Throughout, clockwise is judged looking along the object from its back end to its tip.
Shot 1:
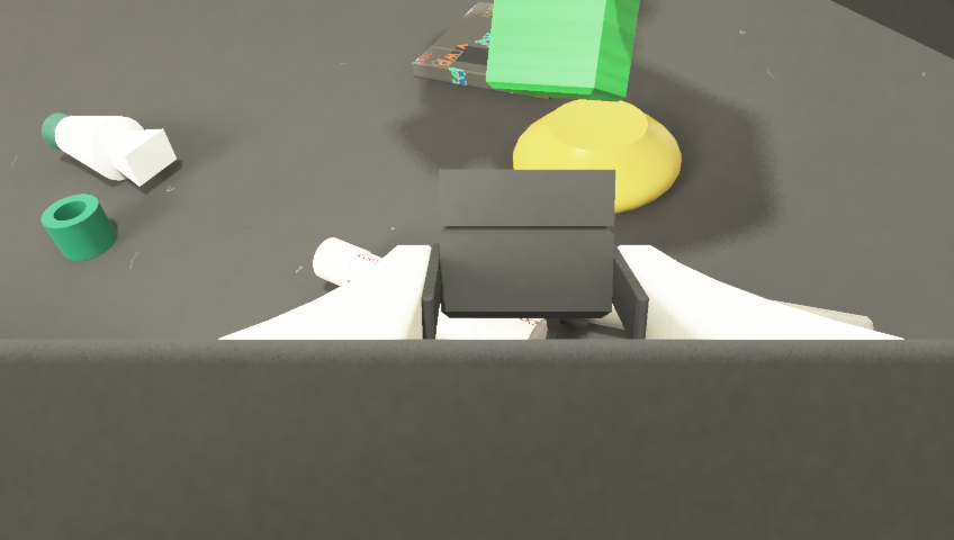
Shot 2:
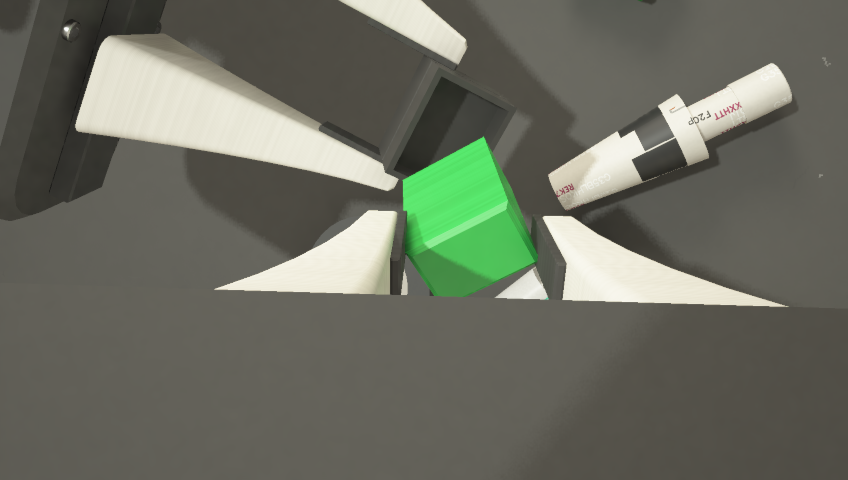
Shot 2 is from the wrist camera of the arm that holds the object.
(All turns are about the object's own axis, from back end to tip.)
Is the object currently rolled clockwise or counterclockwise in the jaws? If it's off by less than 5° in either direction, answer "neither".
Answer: counterclockwise
